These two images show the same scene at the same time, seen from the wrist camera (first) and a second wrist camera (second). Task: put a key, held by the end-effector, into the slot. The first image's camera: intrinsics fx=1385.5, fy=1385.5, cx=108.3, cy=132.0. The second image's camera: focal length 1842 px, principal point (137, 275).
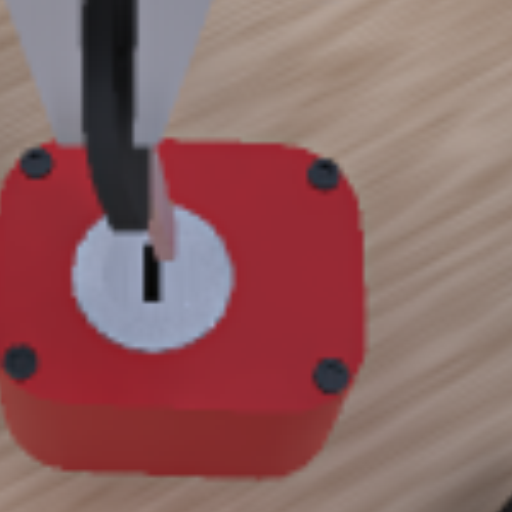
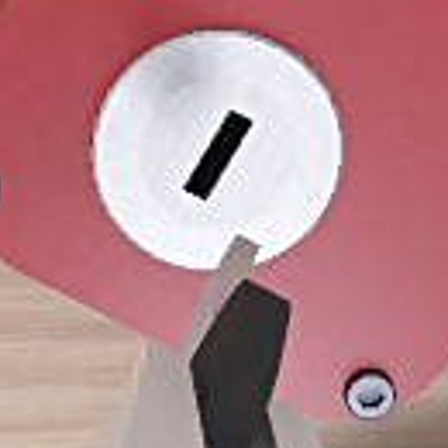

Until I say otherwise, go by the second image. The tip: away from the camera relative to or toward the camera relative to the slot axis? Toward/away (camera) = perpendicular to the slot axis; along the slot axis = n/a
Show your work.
The second image: tip at (232, 264), slot at (218, 155)
The first image: tip at (168, 237), slot at (152, 272)
Let g be the gap along the axis, d the offset away from the second image's camera, and s the offset to the right in the second image
s ≈ -0.9 mm
In the second image it looks 9.2 mm out along the axis: 0.3 g + 0.95 d + 0.01 s = 9.2
In the first image it looks 4.8 mm out along the axis: 0.4 g - 0.66 d + 0.64 s = 4.8
Solving: g = 19.4 mm, d = 3.6 mm
So: Away
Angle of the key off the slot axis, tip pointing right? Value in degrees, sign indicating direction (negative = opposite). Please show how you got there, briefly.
Tip at (232, 264)
20 mm back along its center line: (204, 356)
If it were straight, that would be at (252, 360)
The difference has a component of 46.5 px left
At about 13.55 px/mm, that's 46.5 / 13.55 = 3.4 mm
Its tail end leans asin(3.4 / 20) = 10° that way, so its tip points right
So: 10
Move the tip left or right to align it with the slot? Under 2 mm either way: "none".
none
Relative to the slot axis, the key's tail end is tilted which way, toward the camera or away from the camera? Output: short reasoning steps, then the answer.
Tip at (232, 264)
20 mm back along its center line: (204, 356)
If it were straight, that would be at (252, 360)
The difference has a component of 11.9 px toward the camera
At about 12.4 px/mm, that's 11.9 / 12.4 = 1.0 mm
Its tail end leans asin(1.0 / 20) = 3° that way, so its tip points away from the camera
So: Toward
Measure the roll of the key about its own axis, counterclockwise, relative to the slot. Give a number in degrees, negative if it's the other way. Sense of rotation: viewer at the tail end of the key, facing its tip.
3
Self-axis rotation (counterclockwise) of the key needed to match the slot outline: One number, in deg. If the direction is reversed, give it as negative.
-3
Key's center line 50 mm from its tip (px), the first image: (106, 62)
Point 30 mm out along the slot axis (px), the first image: (159, 177)
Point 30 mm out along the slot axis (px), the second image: (244, 270)
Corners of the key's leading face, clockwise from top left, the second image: (227, 245), (250, 258), (236, 283), (213, 270)
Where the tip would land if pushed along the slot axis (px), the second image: (216, 192)
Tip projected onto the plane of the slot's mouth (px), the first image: (163, 293)
